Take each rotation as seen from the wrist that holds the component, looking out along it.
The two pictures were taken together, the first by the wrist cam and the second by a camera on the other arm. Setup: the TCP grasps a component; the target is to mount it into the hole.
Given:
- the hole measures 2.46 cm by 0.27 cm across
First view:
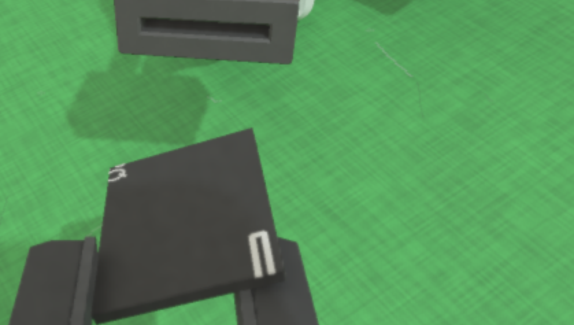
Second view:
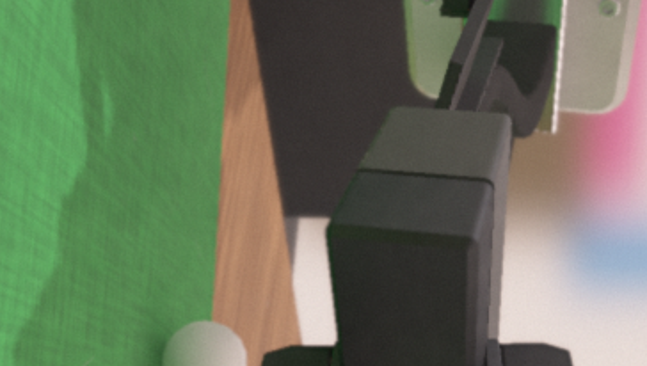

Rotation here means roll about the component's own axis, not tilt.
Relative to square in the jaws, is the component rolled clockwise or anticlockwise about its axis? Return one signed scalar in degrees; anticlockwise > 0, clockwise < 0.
17
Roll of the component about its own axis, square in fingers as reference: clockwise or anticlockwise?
Anticlockwise
